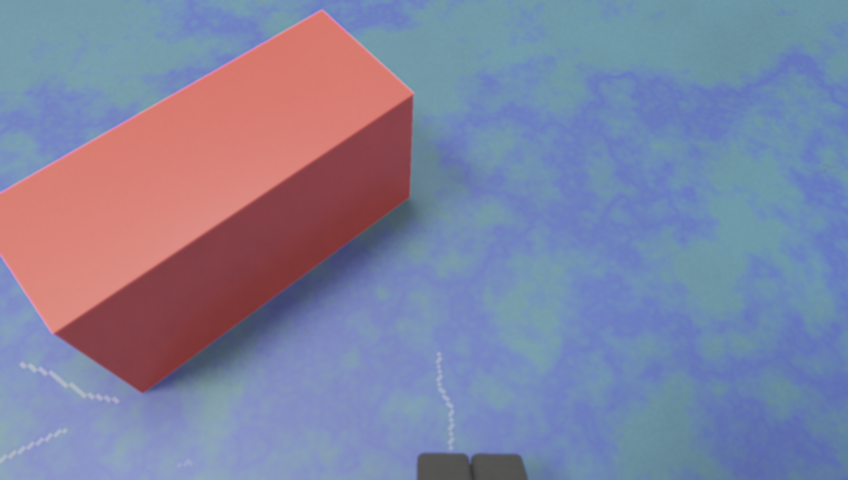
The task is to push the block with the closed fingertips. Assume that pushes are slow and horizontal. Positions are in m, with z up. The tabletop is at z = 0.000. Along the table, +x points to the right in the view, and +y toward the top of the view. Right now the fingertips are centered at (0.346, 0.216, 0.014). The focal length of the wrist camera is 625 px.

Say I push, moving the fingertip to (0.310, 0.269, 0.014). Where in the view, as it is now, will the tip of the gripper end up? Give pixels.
(260, 161)

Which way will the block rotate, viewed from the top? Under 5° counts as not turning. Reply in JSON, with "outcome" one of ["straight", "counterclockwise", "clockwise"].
{"outcome": "counterclockwise"}
